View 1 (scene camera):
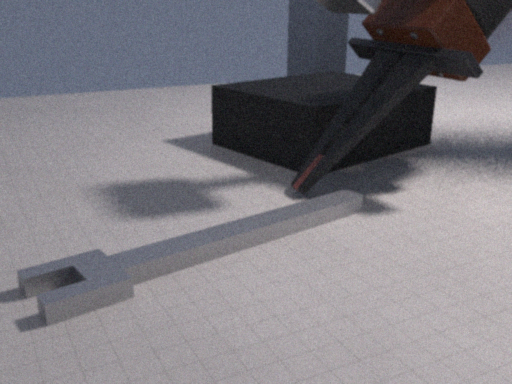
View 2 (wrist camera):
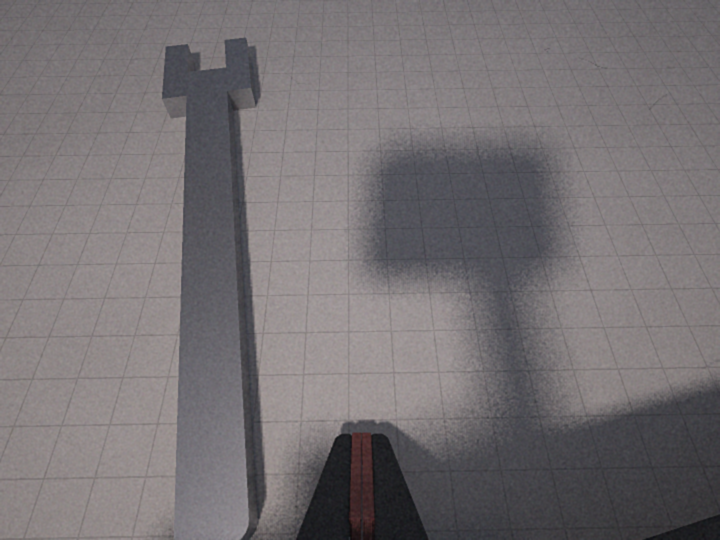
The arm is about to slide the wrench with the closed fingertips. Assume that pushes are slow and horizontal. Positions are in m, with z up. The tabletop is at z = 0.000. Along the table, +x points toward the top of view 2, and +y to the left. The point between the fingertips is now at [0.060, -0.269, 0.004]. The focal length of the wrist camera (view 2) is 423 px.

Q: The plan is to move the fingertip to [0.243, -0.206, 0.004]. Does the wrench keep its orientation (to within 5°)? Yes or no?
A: No

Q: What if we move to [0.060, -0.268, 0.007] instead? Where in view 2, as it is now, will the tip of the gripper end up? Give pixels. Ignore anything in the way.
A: [356, 439]

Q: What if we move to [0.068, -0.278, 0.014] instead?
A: [393, 399]

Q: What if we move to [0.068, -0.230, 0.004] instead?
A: [214, 409]

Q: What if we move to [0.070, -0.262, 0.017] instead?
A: [332, 389]
